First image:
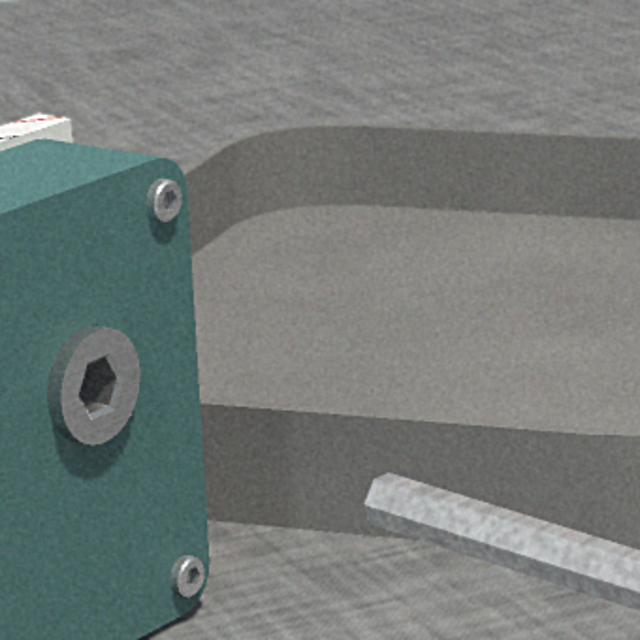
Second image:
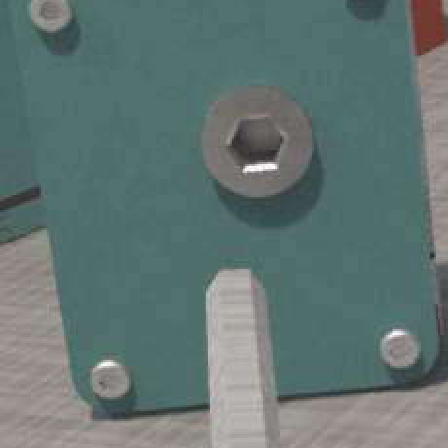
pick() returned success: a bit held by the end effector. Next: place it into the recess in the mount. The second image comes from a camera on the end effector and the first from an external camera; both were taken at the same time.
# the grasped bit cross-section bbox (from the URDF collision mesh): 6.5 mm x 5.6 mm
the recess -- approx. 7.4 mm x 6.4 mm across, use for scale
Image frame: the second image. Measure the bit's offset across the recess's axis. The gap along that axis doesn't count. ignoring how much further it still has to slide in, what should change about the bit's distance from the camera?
make it closer
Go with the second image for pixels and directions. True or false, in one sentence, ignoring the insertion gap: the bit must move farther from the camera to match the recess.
False, it must not move farther from the camera.
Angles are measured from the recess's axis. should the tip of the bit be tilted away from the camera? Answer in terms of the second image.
yes
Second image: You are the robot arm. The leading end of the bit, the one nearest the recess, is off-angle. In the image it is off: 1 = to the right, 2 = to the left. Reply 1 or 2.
2
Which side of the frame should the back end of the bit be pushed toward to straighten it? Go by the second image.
Left
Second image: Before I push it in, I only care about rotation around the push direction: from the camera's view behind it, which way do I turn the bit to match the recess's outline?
Counterclockwise
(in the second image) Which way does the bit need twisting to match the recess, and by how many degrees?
Counterclockwise, 6°
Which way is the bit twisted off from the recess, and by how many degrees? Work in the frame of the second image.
Clockwise, 6°
